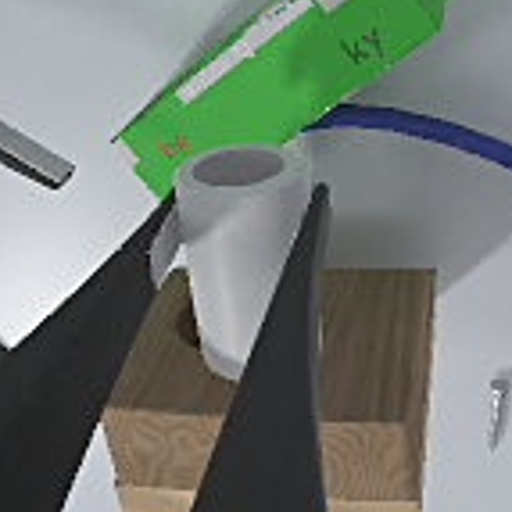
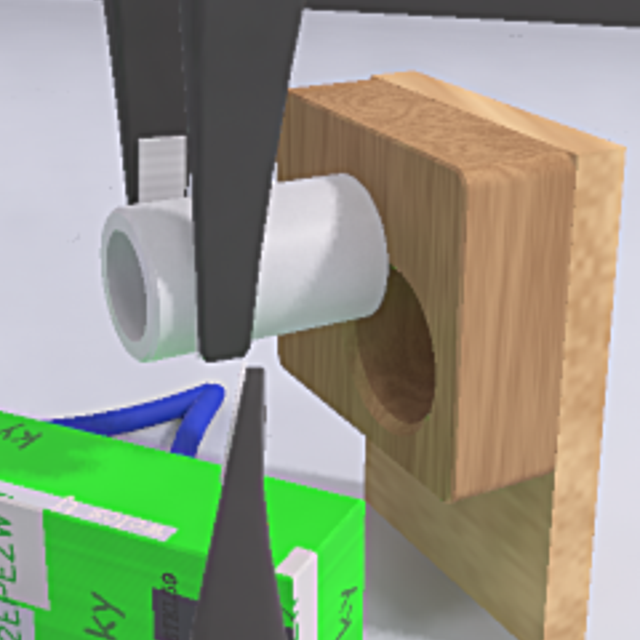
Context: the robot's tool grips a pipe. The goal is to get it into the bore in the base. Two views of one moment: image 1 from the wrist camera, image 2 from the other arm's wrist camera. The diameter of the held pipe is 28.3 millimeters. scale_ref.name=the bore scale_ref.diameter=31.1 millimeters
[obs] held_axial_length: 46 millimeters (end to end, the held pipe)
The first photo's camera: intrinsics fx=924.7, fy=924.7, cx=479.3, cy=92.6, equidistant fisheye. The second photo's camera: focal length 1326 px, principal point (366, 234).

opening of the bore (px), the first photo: (234, 312)
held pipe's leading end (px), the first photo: (262, 346)
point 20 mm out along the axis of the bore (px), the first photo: (223, 243)
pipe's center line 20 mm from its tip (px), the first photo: (252, 273)
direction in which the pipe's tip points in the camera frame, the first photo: [0.01, 0.95, 0.33]
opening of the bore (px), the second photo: (386, 346)
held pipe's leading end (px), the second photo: (350, 245)
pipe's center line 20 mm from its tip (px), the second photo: (257, 262)
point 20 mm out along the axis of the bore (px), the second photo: (294, 367)
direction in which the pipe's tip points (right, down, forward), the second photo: [0.86, -0.15, 0.48]
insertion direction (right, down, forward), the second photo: [0.86, -0.15, 0.48]
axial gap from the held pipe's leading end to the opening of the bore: 2 mm
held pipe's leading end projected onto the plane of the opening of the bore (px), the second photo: (358, 244)
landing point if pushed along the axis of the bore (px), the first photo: (263, 353)
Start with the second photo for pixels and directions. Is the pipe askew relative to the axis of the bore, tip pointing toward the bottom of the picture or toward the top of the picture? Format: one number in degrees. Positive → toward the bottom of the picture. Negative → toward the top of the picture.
0
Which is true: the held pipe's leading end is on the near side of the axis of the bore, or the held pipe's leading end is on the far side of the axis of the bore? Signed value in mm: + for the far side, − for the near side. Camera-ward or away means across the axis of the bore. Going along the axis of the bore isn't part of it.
3
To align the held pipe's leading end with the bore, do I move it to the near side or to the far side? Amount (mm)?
3 mm to the near side
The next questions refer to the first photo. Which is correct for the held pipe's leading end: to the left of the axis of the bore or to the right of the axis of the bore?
right
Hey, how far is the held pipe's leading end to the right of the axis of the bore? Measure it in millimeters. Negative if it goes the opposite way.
6
